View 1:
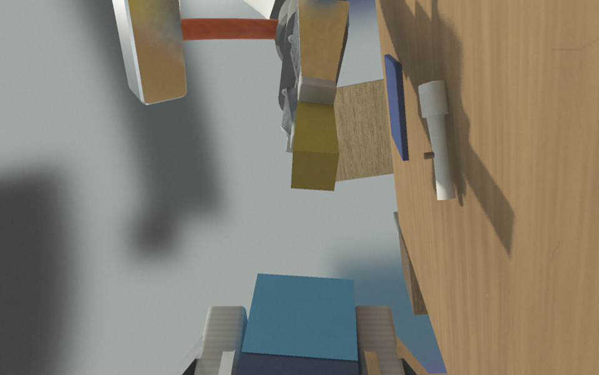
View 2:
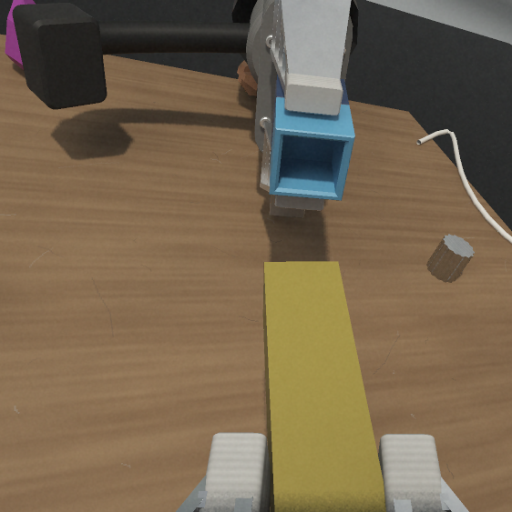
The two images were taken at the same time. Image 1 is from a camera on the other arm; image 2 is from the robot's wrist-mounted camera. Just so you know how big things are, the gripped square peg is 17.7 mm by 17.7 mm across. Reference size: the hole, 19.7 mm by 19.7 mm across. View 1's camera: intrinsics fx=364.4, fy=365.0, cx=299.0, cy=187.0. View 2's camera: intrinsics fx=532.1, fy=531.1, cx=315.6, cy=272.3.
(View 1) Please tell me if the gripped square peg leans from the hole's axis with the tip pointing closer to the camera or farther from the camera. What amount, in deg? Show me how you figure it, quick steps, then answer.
Tip at (314, 171)
50 mm back along its center line: (313, 117)
If it were straight, that would be at (318, 112)
The difference has a component of 4.8 px farther from the camera
At about 1.81 px/mm, that's 4.8 / 1.81 = 2.7 mm
Its back end leans asin(2.7 / 50) = 3° that way, so its tip points closer to the camera
So: 3 degrees closer
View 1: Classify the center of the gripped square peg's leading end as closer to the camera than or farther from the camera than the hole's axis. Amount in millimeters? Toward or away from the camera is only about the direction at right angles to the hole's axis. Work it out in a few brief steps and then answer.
View 1: tip at (314, 171), hole at (305, 303)
View 2: tip at (299, 288), hole at (310, 167)
Let g be the gap along the axis, d the offset away from view 1's camera, and s the offset to the right in view 1
s ≈ -0.3 mm
In view 1 it looks 49.5 mm out along the axis: 0.83 g - 0.56 d = 49.5
In view 2 it looks -4.8 mm across the axis (right is positive): 0.99 d - 0.15 s = -4.8
Solving: g = 56.3 mm, d = -4.9 mm
So: 4.9 mm closer
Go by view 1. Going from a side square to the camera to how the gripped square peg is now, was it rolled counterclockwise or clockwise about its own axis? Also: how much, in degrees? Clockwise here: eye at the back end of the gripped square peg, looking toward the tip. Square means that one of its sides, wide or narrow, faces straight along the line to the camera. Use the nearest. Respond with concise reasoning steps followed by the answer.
Across its tip, its midline runs from (291, 170) to (336, 173)
Square to the camera, that would run from (291, 171) to (336, 171)
So it's rolled about 5° counterclockwise
So: 5 degrees counterclockwise
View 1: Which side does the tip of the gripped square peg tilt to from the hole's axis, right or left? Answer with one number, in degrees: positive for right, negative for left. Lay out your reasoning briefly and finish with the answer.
Tip at (314, 171)
50 mm back along its center line: (313, 117)
If it were straight, that would be at (318, 112)
The difference has a component of 4.5 px left
At about 1.99 px/mm, that's 4.5 / 1.99 = 2.3 mm
Its back end leans asin(2.3 / 50) = 3° that way, so its tip points right
So: 3
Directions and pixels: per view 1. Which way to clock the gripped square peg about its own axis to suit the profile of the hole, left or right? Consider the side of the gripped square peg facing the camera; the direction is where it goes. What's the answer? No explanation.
left
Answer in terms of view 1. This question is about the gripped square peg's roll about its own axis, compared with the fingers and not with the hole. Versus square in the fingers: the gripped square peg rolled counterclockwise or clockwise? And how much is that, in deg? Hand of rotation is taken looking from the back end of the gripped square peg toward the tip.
5 degrees clockwise
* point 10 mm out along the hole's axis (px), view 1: (307, 274)
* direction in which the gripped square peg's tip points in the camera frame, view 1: [-0.03, 0.58, -0.81]
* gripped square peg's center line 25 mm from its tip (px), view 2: (308, 368)
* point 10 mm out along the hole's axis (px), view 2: (311, 184)
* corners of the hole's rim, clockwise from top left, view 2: (283, 137), (345, 143), (335, 194), (277, 189)
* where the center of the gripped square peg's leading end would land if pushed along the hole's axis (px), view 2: (295, 165)
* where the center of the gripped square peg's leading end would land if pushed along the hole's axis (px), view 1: (304, 292)
